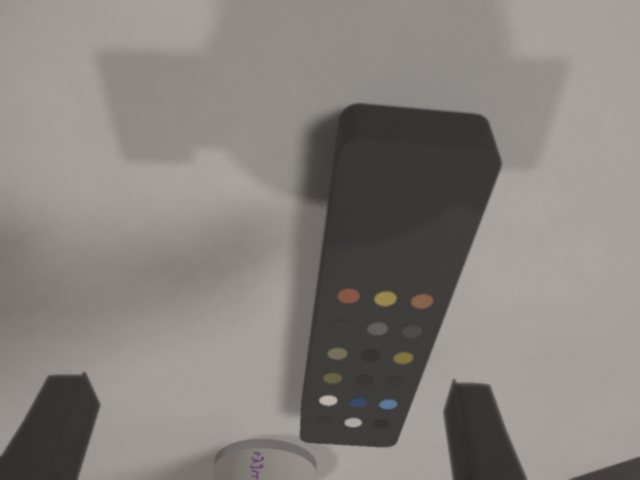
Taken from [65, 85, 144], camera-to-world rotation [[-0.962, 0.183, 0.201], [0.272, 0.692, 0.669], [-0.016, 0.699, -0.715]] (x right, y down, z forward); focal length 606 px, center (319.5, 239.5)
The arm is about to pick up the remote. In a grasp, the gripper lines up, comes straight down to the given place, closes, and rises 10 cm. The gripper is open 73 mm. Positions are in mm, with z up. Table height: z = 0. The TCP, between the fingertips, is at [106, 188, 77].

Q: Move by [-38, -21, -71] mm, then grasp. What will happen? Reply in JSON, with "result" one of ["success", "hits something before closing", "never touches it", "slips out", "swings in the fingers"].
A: {"result": "never touches it"}

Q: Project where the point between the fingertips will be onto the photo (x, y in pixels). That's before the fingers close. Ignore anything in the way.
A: [405, 84]

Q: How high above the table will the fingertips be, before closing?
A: 6 mm
